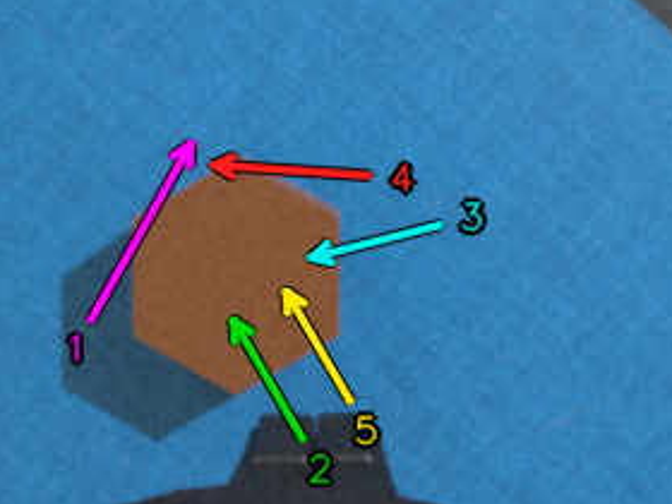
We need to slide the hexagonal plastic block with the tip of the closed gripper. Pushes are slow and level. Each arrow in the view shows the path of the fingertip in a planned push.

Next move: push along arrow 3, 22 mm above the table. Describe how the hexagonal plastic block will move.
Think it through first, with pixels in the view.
The push goes from (440, 225) to (311, 257).
In the view, it goes mostly left.
The center of mass is at (241, 270). Projected to the push's height, it's at (238, 274).
The push's line passes through the center of mass.
Pushing left, through the center of mass, slides it with almost no turn.
Answer: It slides along with almost no turn.
